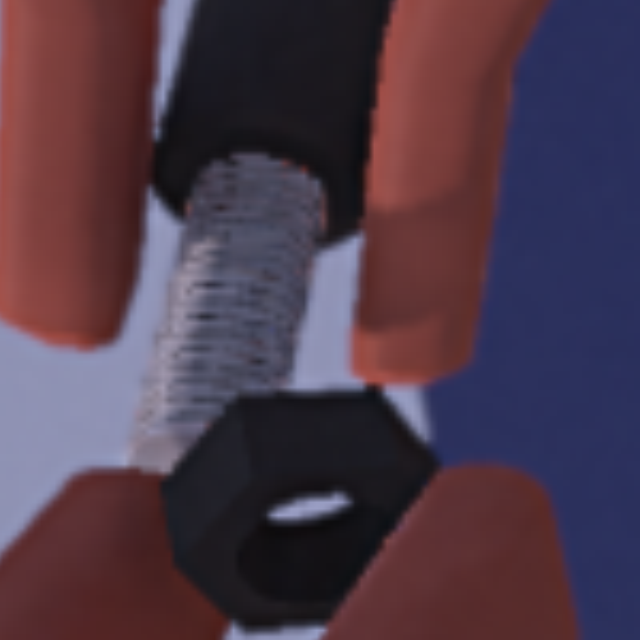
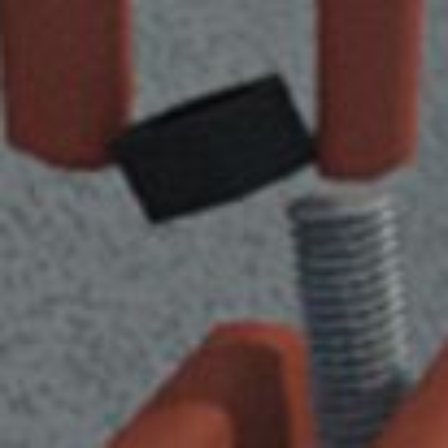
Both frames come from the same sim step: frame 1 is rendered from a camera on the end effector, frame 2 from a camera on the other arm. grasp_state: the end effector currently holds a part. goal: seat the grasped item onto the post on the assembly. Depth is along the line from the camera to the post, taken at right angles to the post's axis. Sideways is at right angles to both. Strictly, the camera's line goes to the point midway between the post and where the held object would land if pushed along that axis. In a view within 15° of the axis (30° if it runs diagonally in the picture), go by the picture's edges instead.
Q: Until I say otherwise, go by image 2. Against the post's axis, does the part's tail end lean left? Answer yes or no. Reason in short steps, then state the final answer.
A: Leading end at (236, 186)
10 mm back along its center line: (156, 29)
If it were straight, that would be at (214, 18)
The difference has a component of 59.1 px left
At about 19.95 px/mm, that's 59.1 / 19.95 = 3.0 mm
Its tail end leans asin(3.0 / 10) = 17° that way, so its leading end points right
So: Yes
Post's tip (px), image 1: (197, 470)
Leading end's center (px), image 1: (301, 465)
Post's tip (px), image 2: (338, 199)
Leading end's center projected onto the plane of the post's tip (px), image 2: (240, 212)
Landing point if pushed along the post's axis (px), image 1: (307, 436)
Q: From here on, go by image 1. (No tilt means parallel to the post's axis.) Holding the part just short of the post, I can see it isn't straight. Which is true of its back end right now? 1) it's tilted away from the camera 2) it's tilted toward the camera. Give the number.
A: 2
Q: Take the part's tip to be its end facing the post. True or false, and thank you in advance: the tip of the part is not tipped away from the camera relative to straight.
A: False
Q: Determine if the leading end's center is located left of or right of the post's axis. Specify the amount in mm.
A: Right, 4.0 mm
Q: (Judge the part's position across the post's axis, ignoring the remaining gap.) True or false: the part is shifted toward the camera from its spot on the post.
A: True
